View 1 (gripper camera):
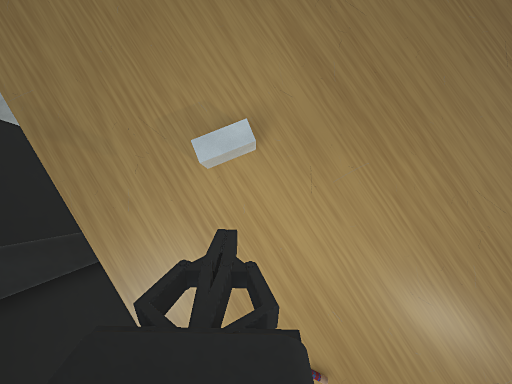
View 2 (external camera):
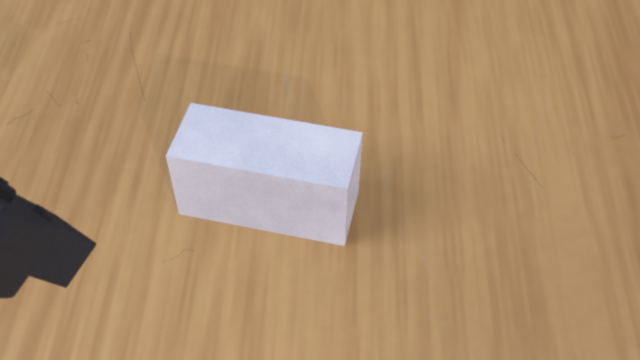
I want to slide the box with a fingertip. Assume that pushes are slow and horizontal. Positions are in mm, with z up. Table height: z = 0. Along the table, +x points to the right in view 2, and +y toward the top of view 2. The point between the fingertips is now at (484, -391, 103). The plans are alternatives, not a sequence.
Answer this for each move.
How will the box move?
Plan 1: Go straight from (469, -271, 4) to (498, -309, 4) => It slides, and turns counterclockwise by about 20° (seen from above).
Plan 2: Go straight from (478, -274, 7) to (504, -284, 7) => It slides along with almost no turn.
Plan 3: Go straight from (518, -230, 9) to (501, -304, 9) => It slides, and turns counterclockwise by about 60° (seen from above).
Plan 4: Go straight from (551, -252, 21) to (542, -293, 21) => It slides, and turns clockwise by about 25° (seen from above).
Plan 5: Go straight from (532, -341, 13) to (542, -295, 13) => It slides, and turns counterclockwise by about 30° (seen from above).
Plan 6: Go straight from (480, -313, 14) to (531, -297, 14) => It slides, and turns clockwise by about 25° (seen from above).
